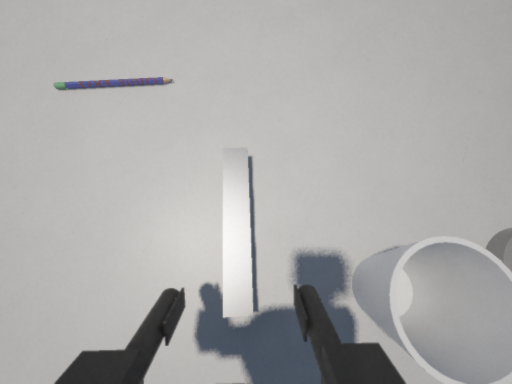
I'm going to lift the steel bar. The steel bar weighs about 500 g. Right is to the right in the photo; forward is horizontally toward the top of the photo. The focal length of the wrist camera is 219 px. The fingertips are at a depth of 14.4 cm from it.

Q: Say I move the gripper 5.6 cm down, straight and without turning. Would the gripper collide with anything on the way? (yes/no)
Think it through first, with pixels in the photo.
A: Path of the gripper's tip: (239, 295) to (243, 283)
Height above the table: 5.3 cm to -0.3 cm
After 5.2 cm, a finger hits the table at (201, 292).
Answer: yes
